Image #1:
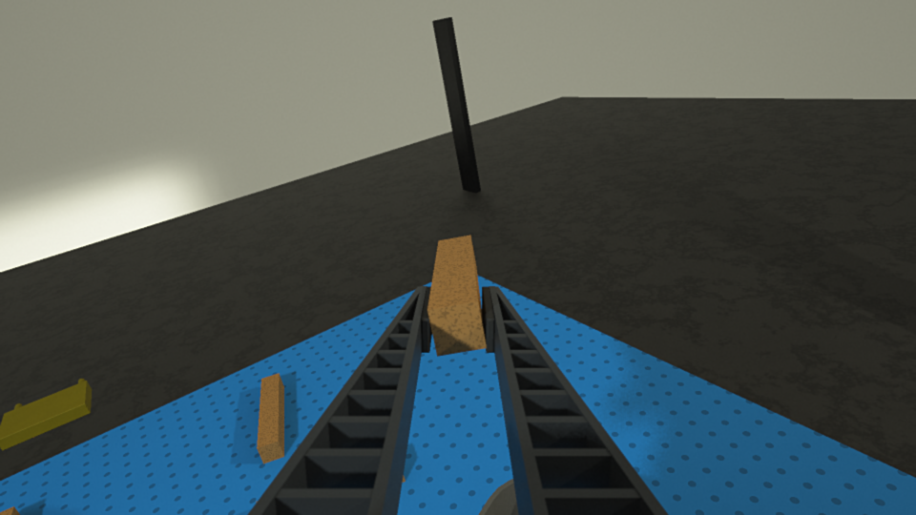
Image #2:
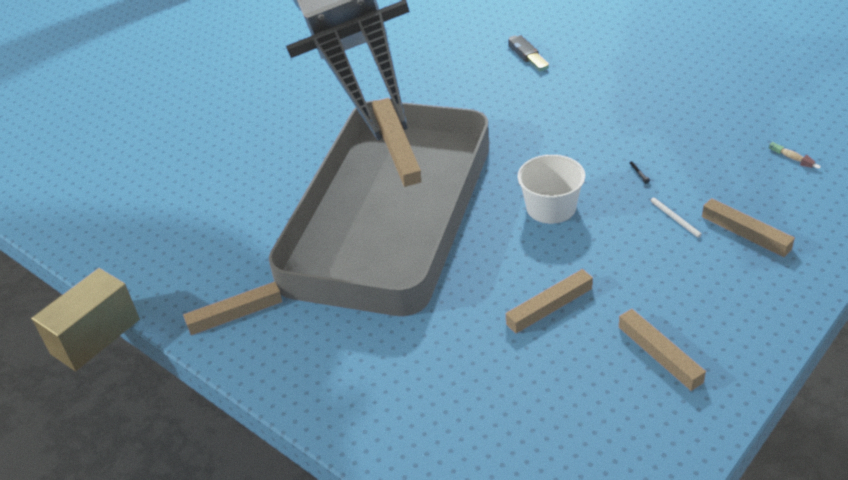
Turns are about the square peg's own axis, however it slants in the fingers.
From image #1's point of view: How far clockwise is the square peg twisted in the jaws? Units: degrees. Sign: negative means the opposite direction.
-10
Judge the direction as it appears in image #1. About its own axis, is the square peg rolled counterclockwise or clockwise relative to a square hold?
Counterclockwise
